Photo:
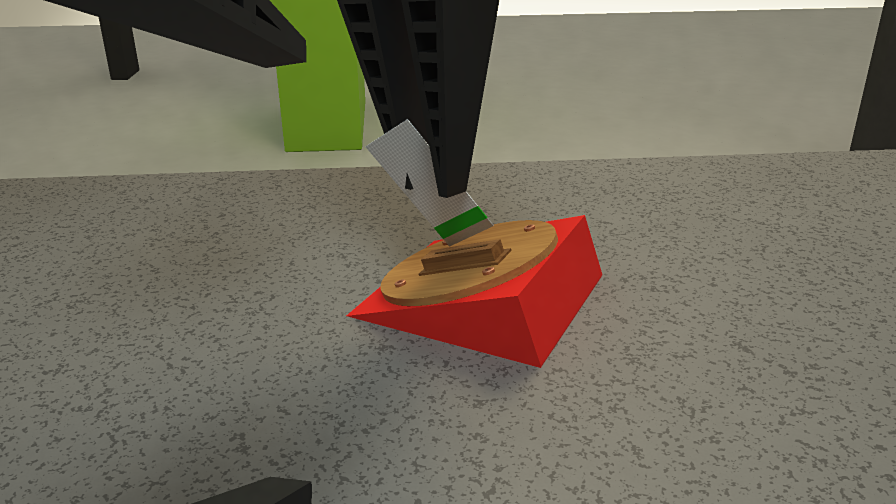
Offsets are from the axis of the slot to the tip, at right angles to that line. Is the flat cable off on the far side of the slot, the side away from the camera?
No
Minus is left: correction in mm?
-6 mm
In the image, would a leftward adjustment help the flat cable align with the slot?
Yes
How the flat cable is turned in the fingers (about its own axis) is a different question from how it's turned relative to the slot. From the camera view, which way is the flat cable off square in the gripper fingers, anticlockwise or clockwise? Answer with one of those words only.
anticlockwise
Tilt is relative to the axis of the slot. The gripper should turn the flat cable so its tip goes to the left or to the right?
So the tip goes to the left.
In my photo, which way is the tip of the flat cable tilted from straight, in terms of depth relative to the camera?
Away from the camera
